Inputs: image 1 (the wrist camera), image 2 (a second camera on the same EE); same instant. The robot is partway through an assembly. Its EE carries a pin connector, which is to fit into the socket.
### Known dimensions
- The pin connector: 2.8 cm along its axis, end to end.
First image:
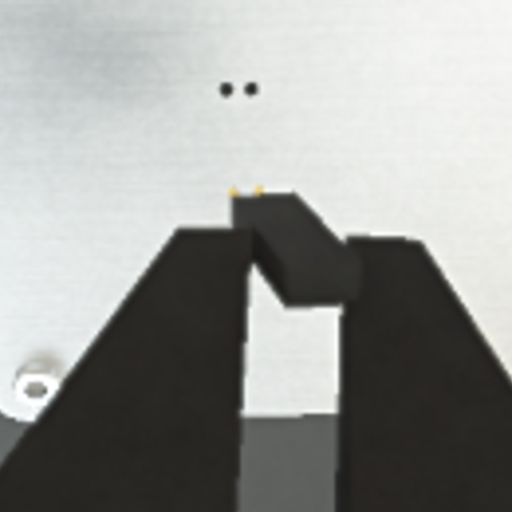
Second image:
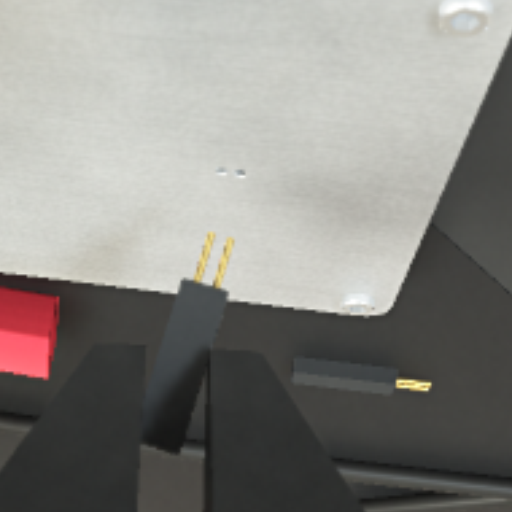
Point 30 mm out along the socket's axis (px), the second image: (203, 376)
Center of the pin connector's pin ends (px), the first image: (245, 191)
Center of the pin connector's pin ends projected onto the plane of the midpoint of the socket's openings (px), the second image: (232, 153)
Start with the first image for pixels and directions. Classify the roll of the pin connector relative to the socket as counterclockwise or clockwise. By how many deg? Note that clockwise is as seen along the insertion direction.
Unclear from this view: probably between 7° clockwise and 22° counterclockwise. A closer look or another angle would help.
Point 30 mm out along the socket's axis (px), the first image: (256, 247)
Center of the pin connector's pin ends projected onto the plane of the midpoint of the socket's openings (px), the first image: (238, 130)
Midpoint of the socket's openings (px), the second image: (230, 172)
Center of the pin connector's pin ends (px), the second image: (221, 235)
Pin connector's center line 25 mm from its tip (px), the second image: (163, 424)
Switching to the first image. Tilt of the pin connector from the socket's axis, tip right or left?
Left
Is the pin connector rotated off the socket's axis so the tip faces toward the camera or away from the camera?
Away
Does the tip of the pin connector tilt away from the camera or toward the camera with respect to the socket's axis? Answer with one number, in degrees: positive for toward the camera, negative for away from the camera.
-13
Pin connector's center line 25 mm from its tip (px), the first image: (314, 274)
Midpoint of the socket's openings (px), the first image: (238, 89)
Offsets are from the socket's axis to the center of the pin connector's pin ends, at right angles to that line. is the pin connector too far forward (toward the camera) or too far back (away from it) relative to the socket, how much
too far back, 5 mm
